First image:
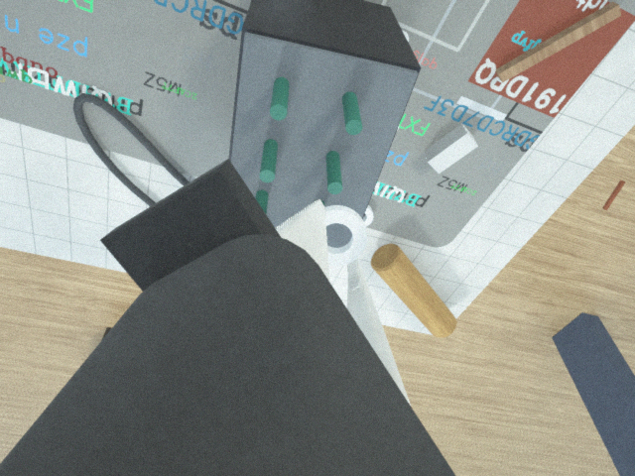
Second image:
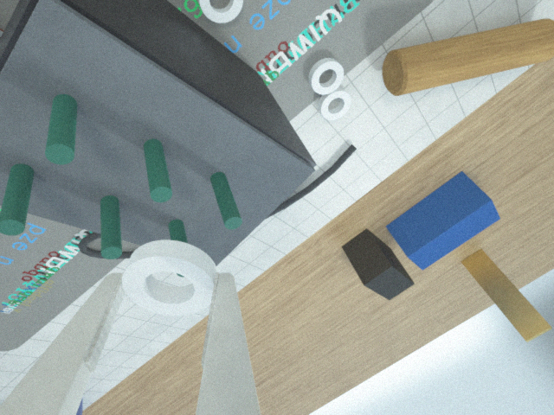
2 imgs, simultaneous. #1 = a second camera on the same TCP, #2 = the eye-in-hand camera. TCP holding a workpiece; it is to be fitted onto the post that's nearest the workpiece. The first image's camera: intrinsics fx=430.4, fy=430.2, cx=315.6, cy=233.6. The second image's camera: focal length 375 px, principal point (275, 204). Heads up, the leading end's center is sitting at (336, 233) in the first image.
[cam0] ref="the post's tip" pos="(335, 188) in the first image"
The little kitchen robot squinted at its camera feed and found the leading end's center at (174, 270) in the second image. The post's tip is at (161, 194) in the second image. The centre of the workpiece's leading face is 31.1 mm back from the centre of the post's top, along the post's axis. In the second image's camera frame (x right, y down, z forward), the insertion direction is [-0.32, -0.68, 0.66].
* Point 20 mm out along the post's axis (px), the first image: (337, 215)
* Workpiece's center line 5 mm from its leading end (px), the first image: (336, 237)
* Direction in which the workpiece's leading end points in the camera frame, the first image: [0.04, -0.38, 0.92]
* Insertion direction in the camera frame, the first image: [-0.01, -0.67, 0.74]
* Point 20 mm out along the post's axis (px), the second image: (169, 239)
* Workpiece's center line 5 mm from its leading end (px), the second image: (170, 284)
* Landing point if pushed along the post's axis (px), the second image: (161, 196)
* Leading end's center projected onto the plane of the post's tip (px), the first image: (333, 188)

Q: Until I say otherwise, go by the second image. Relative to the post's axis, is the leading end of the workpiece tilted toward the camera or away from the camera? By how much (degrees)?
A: Away, 7°

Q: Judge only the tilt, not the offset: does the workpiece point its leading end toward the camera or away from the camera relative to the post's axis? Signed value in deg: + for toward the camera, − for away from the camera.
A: -7

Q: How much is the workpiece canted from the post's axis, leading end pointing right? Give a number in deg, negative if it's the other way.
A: 19

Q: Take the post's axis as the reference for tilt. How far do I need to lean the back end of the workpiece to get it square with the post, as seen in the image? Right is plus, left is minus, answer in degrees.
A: 19°

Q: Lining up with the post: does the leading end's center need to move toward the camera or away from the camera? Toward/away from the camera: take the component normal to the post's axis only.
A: Toward
